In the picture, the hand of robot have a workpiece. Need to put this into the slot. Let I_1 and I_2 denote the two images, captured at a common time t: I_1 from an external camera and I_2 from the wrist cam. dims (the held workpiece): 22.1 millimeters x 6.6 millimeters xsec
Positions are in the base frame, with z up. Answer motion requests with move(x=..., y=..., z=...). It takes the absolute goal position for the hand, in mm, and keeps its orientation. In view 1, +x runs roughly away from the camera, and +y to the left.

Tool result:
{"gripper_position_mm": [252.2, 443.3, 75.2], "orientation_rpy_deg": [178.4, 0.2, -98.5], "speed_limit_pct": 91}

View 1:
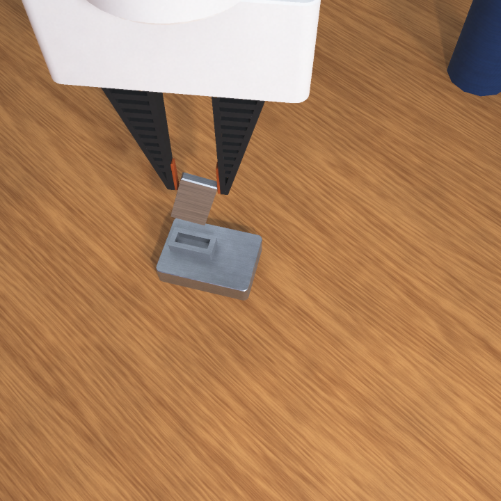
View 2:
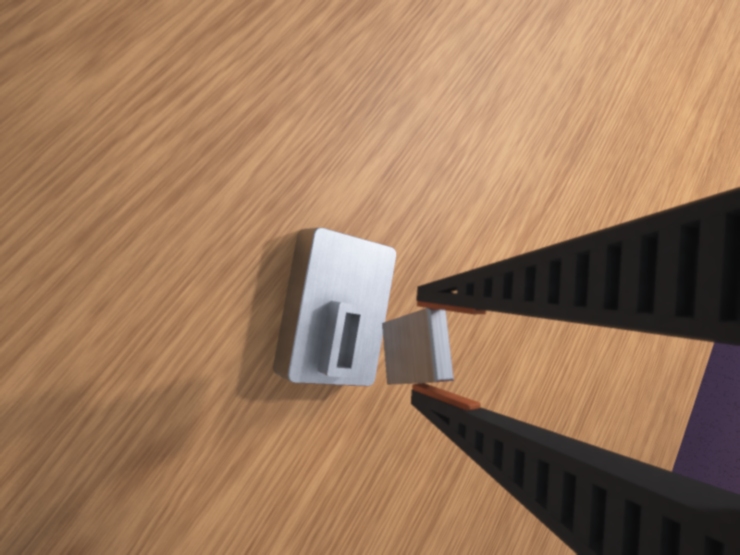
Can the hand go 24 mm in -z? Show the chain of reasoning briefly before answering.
Now at [252.2, 443.3, 75.2]
Move by [0.0, 0.0, -24.0]
x: 252.2 + 0.0 = 252.2
y: 443.3 + 0.0 = 443.3
z: 75.2 - 24.0 = 51.2
Answer: move(x=252.2, y=443.3, z=51.2)

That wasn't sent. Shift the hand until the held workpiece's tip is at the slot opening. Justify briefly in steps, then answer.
Now at [252.2, 443.3, 75.2]
Move by [0.1, 0.0, -28.4]
x: 252.2 + 0.1 = 252.3
y: 443.3 + 0.0 = 443.3
z: 75.2 - 28.4 = 46.8
Answer: move(x=252.3, y=443.3, z=46.8)

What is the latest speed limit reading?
91%
